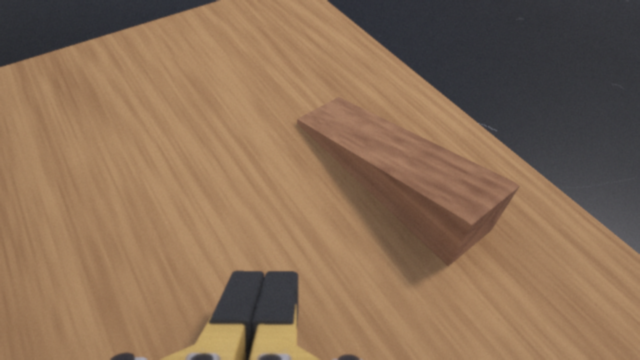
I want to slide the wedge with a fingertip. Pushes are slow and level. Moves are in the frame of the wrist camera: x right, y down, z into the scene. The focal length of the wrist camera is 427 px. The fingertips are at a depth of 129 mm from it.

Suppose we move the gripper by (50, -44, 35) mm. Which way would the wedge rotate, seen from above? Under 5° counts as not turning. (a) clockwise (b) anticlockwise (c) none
a

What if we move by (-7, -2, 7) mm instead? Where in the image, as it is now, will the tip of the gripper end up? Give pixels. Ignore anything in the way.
(245, 282)
